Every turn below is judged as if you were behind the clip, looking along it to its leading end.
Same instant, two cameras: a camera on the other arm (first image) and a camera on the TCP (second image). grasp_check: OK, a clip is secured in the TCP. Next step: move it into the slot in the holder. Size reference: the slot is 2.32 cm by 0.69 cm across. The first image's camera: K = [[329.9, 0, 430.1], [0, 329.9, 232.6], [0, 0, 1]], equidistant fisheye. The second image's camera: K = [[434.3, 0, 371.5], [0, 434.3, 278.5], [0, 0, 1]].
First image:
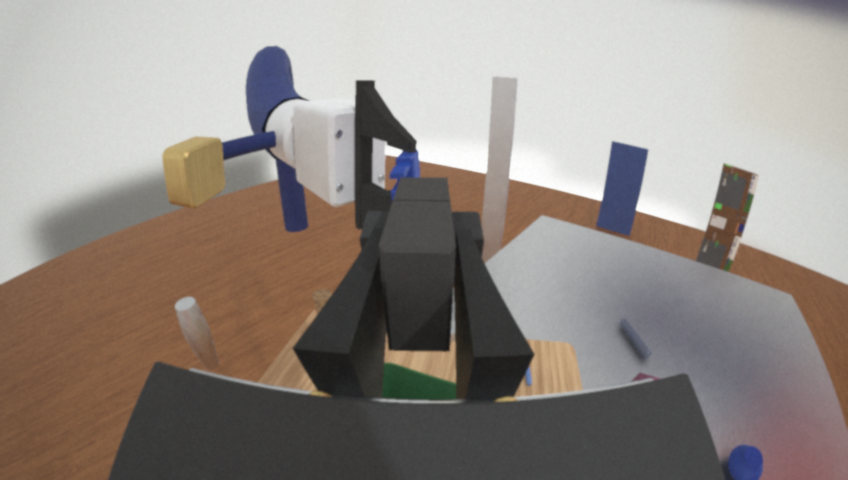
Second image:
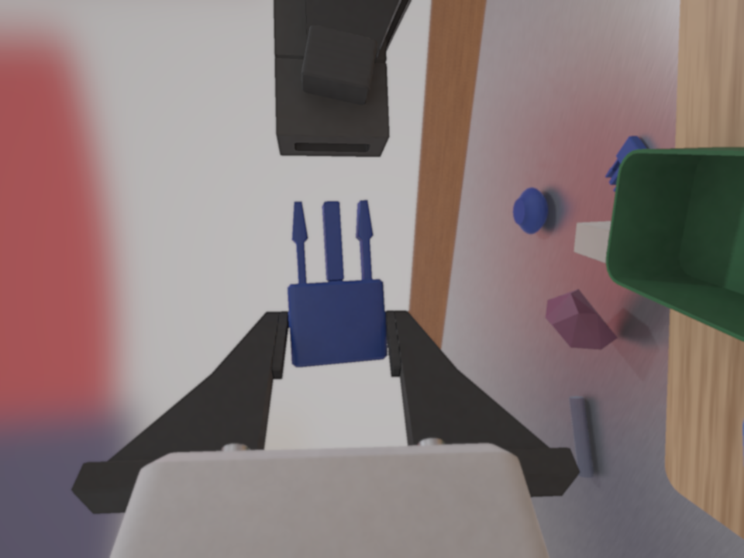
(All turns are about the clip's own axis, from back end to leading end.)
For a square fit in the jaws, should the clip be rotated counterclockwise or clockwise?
Counterclockwise
